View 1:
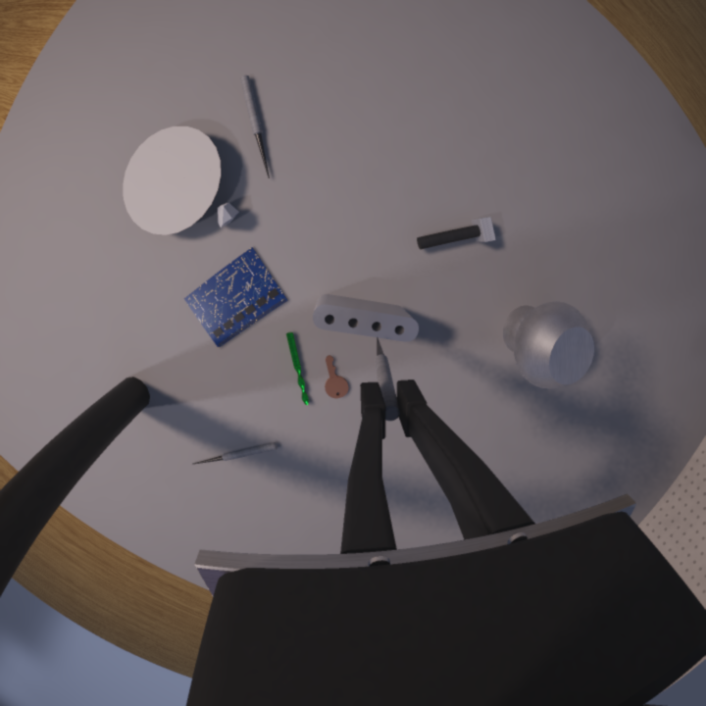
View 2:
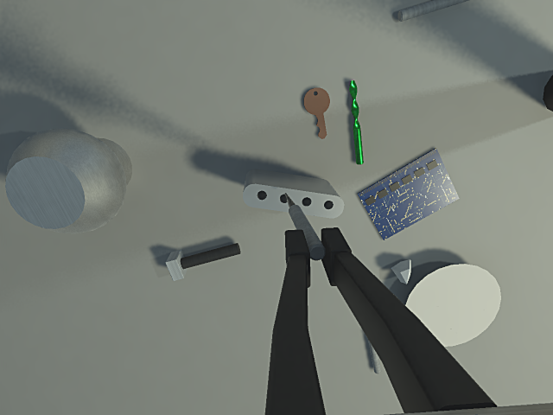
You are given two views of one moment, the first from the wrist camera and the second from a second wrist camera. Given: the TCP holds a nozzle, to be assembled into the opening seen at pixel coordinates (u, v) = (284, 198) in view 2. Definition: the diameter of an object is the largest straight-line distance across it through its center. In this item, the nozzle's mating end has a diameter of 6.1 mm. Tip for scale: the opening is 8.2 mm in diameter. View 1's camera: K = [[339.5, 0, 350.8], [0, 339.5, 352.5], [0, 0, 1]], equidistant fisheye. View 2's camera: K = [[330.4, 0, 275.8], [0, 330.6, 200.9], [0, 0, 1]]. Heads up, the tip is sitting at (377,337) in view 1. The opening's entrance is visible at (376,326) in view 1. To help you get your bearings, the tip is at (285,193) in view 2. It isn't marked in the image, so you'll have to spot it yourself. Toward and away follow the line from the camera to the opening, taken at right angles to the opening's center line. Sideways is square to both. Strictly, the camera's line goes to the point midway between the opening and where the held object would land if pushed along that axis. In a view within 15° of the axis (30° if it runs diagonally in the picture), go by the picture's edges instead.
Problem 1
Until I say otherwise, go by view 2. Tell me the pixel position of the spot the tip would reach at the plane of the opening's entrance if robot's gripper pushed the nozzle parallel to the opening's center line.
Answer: (284,190)
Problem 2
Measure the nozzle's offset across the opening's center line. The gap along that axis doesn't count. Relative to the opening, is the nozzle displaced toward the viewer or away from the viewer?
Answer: Toward the viewer
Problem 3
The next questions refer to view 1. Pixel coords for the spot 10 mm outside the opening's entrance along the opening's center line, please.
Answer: (378,329)
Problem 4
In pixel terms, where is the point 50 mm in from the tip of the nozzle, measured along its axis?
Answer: (381,361)
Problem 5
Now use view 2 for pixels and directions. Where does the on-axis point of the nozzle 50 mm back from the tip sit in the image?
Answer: (295,211)
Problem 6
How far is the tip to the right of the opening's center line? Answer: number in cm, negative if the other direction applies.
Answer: 0.2
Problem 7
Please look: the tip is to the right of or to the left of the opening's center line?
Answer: right
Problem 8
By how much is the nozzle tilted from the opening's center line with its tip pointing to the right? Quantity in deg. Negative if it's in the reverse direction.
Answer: -4
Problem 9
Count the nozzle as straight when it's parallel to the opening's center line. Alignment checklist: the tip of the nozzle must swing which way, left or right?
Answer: right
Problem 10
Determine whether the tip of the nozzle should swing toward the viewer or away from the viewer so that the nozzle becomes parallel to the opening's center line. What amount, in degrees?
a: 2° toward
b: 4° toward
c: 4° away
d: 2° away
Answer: a
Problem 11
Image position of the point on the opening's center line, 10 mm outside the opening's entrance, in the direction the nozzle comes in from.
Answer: (285,202)
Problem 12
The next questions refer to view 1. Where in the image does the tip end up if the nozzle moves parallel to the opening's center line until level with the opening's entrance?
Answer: (376,335)
